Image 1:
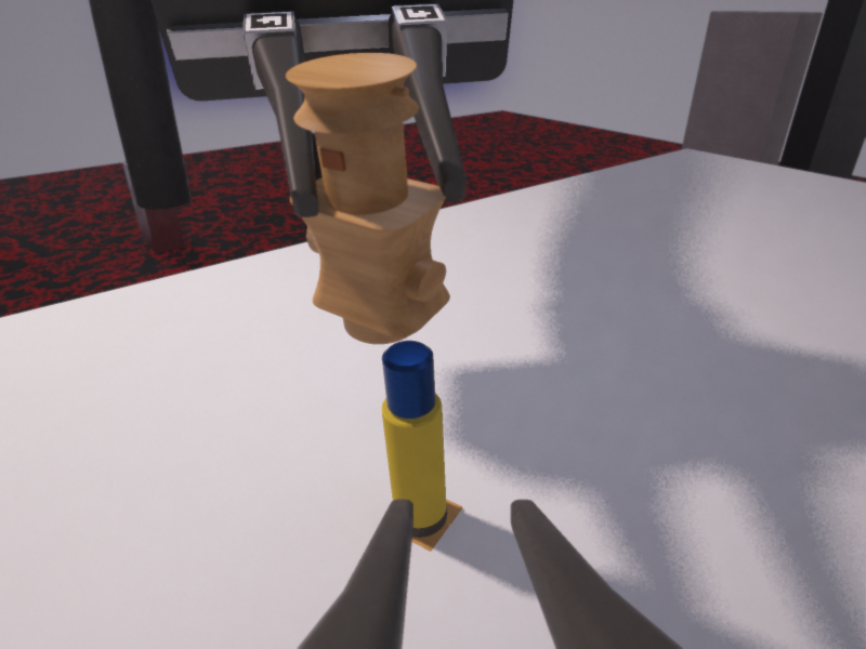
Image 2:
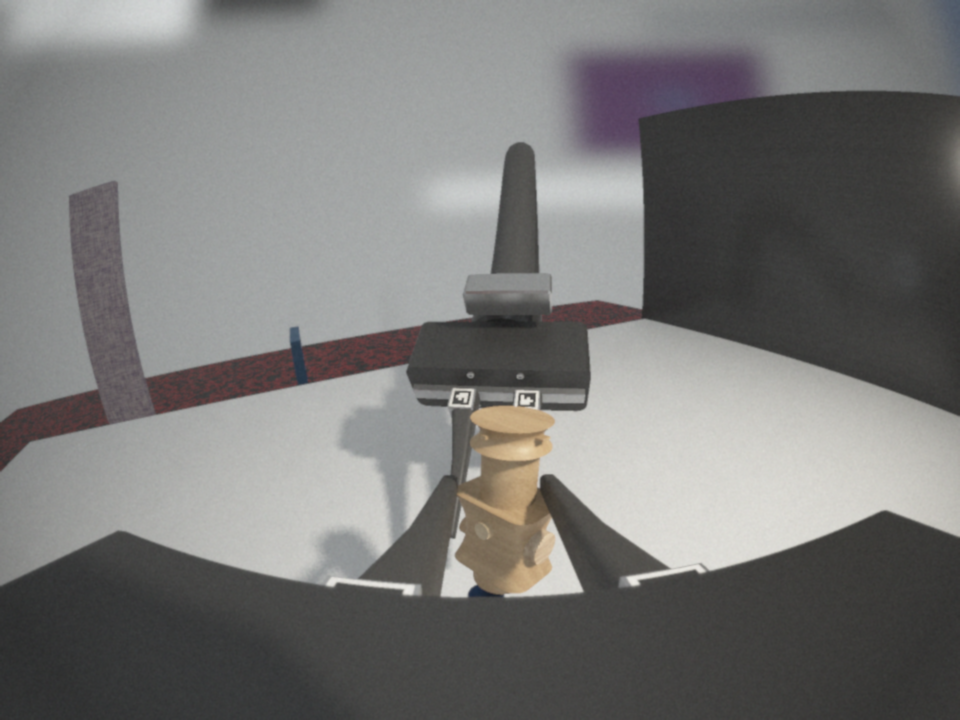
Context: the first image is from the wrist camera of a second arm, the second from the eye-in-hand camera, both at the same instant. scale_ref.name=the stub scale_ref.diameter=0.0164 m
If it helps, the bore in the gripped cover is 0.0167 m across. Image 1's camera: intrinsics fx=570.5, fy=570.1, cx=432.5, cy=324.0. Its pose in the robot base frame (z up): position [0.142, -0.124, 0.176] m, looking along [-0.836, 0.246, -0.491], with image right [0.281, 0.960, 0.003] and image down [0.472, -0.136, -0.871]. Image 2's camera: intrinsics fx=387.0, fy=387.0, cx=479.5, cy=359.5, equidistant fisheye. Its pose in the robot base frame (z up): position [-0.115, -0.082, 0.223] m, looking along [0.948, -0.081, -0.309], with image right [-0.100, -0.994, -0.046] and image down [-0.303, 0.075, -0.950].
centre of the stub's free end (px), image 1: (407, 352)
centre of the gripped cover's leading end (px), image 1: (383, 319)
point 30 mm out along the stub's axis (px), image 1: (400, 268)
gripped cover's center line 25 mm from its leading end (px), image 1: (374, 247)
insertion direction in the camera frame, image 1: [0.04, 0.83, 0.55]
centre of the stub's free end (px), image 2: (486, 593)
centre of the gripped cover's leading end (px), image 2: (501, 575)
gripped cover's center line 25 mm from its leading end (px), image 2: (505, 529)
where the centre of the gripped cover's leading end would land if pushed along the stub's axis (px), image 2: (500, 594)
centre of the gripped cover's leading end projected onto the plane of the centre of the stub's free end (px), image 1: (387, 353)
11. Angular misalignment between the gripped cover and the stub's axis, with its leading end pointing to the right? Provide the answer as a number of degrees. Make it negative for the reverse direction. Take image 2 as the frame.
-1
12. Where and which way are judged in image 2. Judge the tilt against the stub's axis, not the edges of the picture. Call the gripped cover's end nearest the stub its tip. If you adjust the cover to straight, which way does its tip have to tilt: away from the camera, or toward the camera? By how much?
Away from the camera, 4 degrees
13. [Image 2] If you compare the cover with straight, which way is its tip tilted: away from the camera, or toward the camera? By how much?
Toward the camera, 4 degrees
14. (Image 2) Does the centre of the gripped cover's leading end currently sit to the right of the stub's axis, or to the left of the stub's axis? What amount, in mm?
6 mm right
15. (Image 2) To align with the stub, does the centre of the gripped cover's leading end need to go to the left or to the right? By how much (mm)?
6 mm left
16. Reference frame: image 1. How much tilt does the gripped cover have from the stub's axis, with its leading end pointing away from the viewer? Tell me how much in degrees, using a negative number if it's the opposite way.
+4
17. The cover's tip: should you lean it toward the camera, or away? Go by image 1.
toward
